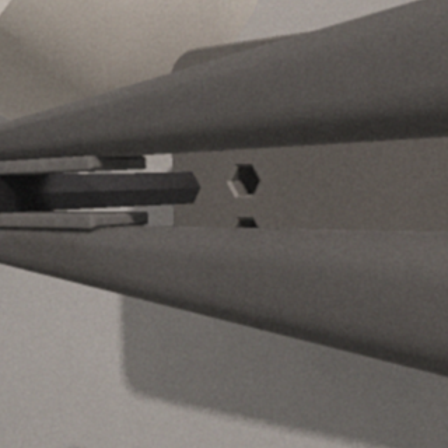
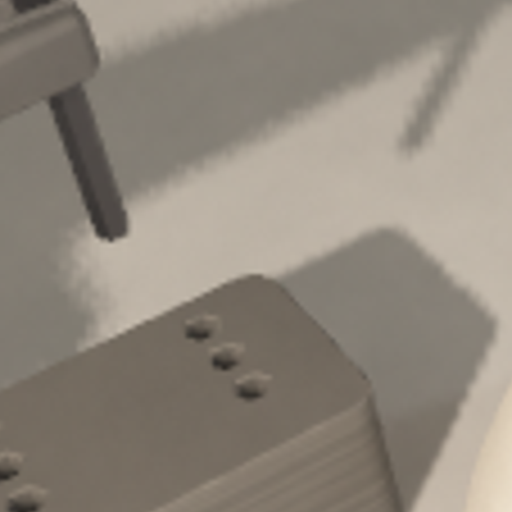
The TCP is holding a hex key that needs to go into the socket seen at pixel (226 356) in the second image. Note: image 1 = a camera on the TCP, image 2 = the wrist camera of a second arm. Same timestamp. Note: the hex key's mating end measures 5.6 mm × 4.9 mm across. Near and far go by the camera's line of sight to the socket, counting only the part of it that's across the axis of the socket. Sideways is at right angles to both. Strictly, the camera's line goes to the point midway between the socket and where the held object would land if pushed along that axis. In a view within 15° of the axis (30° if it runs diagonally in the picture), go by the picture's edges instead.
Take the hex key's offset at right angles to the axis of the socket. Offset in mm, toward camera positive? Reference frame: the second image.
2 mm

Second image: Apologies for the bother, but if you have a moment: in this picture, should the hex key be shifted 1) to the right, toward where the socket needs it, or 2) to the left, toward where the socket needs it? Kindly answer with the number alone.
1

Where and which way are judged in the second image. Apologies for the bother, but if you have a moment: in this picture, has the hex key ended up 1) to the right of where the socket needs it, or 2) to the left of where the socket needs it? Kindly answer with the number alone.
2
